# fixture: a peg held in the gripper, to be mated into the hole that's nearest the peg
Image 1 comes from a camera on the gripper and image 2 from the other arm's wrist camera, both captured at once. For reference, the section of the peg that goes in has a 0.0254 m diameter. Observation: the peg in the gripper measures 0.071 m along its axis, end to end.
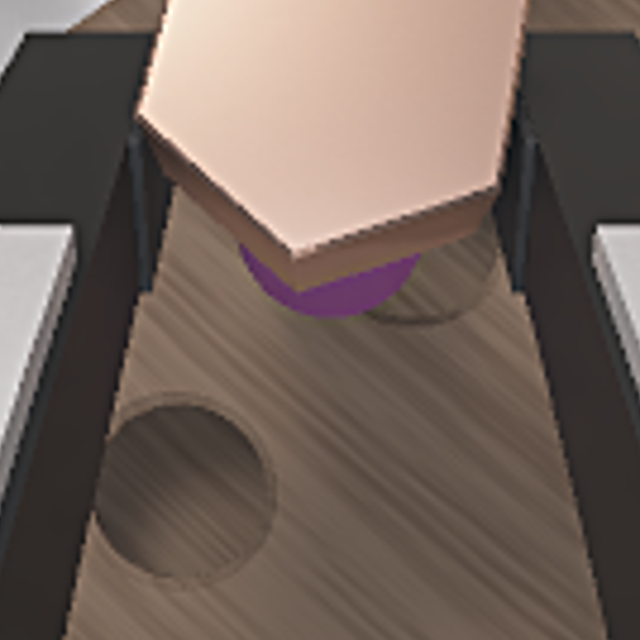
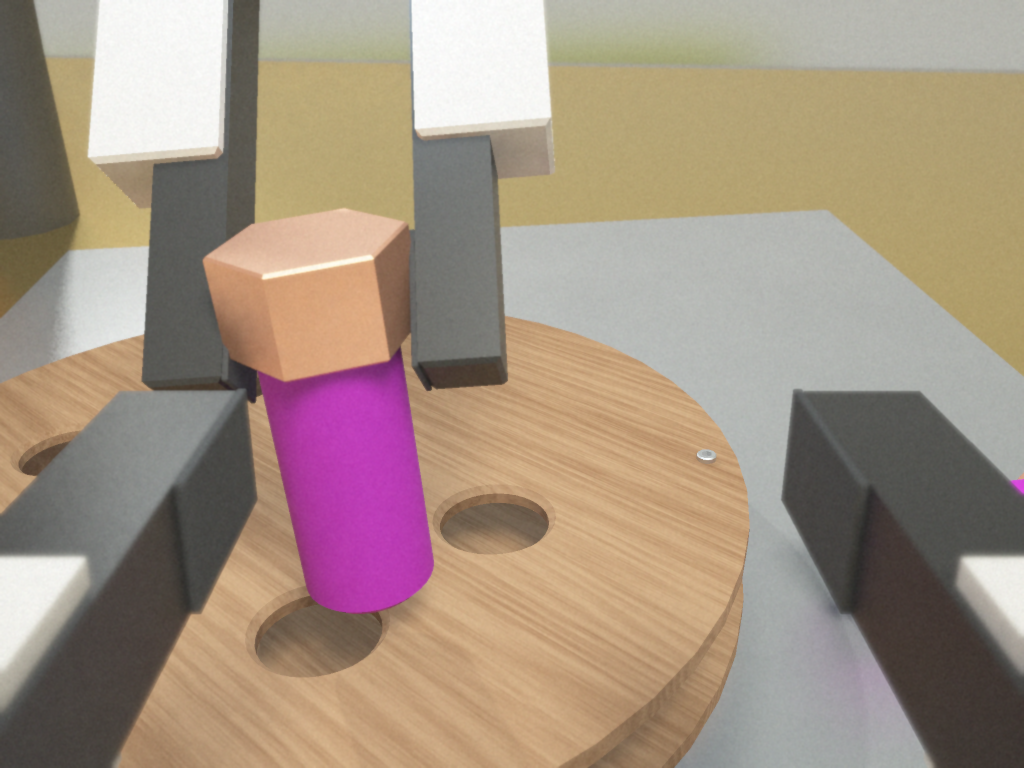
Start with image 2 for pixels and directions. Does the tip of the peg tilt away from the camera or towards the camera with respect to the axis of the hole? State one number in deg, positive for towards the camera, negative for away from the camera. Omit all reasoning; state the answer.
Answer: 1

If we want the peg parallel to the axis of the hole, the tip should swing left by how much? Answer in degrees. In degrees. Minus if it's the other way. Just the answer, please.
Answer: 3

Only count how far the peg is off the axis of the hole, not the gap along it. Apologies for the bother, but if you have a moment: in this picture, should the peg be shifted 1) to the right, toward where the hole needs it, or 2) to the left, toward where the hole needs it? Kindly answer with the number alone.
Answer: 2

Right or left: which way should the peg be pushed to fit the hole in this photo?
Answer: It should be pushed to the left.
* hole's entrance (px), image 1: (414, 229)
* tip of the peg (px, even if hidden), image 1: (330, 228)
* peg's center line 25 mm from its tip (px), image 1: (332, 185)
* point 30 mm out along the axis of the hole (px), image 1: (418, 180)
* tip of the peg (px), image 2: (371, 578)
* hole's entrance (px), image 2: (318, 626)
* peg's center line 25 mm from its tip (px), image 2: (351, 471)
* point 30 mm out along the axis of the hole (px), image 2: (299, 502)
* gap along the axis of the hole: 10.5 mm
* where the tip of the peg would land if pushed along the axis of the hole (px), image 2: (376, 620)
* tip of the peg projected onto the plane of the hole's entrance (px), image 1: (334, 242)

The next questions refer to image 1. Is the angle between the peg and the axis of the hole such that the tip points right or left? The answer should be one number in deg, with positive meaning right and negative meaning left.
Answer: -3

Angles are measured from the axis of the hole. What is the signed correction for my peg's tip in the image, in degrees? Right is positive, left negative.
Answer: 3°
